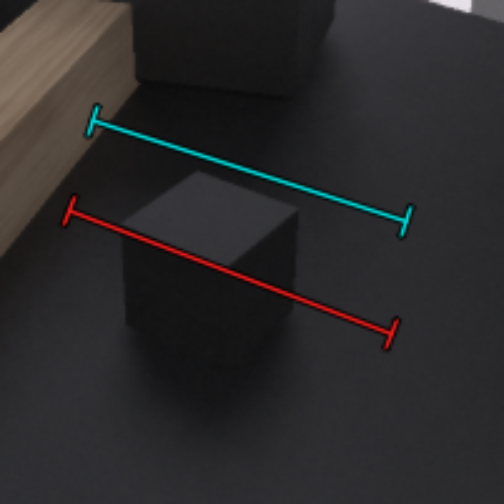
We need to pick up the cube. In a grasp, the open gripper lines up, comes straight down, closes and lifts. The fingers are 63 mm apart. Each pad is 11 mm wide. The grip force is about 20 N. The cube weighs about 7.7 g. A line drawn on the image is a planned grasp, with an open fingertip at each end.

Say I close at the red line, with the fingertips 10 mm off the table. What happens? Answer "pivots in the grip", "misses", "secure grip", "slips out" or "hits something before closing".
secure grip
